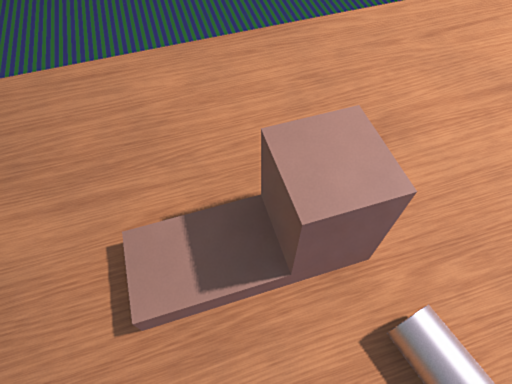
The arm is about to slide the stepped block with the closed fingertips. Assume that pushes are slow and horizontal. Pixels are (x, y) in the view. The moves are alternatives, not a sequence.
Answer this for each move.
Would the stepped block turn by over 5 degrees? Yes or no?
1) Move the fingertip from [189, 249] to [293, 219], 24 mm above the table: No
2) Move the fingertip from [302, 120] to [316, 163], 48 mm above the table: Yes
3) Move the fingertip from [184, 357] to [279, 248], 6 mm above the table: Yes
